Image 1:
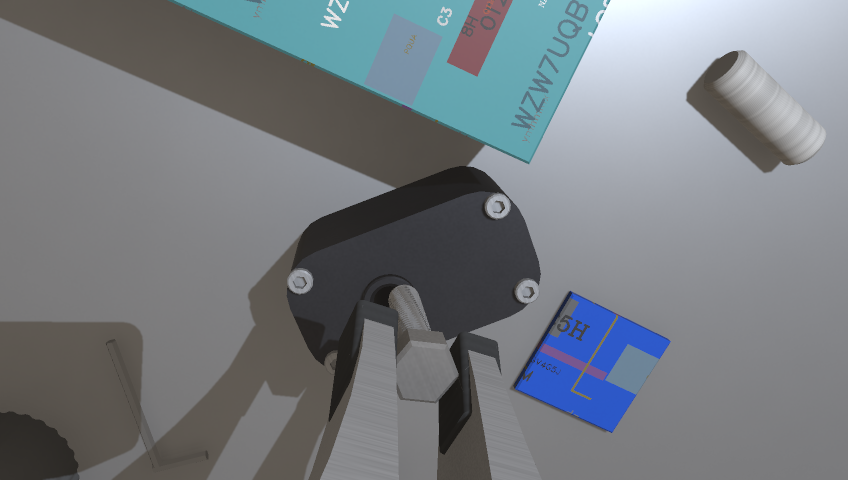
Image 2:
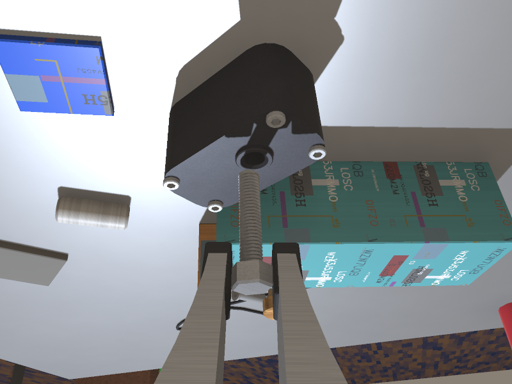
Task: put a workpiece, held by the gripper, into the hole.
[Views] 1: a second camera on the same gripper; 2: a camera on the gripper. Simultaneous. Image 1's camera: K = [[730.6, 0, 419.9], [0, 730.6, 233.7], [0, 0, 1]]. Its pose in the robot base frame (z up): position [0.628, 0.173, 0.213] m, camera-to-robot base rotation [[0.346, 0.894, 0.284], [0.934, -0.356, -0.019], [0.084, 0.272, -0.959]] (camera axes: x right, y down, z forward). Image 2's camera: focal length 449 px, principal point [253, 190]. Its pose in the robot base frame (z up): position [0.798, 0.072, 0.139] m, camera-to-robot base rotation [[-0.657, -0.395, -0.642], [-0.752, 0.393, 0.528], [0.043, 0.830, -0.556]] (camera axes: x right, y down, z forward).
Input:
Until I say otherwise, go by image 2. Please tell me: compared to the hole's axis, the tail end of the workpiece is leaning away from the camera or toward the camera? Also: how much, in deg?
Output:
Away, 2°
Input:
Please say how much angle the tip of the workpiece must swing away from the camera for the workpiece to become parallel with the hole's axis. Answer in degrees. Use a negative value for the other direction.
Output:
2
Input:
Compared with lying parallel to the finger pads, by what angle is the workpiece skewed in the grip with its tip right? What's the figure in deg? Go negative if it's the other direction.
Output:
-2
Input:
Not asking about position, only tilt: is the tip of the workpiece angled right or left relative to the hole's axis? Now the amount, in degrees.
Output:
Right, 1°
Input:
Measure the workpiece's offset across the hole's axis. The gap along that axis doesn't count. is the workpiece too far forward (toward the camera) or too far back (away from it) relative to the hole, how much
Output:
too far back, 3 mm
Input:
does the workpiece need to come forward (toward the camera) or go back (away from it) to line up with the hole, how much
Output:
forward, 3 mm
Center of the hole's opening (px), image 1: [390, 302]
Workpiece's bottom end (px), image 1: [403, 298]
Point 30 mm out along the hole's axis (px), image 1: [396, 352]
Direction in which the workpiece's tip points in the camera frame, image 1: [-0.11, -0.24, 0.96]
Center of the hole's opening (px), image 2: [254, 160]
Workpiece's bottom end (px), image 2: [248, 175]
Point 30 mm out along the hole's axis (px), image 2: [258, 232]
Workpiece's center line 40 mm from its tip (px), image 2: [251, 277]
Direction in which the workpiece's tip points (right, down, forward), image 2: [-0.03, -0.85, 0.53]
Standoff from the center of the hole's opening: 4 mm
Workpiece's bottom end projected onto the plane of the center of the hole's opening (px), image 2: [248, 166]
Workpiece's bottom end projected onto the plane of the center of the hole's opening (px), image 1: [402, 293]
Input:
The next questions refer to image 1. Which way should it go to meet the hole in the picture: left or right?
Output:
Left
